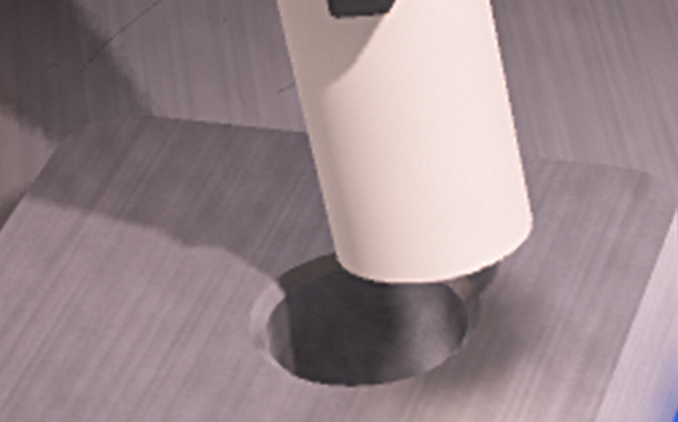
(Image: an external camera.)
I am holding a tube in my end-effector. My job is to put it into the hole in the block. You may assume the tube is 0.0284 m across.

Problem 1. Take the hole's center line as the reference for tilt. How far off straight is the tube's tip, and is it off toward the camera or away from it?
10°, toward the camera
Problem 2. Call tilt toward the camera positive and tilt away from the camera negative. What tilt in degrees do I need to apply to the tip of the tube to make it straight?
-10°
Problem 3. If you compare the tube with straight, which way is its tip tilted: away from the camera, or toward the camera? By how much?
Toward the camera, 10 degrees
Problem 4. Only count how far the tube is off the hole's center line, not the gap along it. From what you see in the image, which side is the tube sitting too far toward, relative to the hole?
The right
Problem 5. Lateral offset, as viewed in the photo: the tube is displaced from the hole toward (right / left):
Right
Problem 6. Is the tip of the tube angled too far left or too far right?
Too far right
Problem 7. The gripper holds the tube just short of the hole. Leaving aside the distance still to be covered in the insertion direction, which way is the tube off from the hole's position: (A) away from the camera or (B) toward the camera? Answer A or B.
A
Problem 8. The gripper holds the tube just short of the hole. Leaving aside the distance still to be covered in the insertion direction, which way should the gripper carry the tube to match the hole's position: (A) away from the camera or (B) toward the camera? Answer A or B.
B
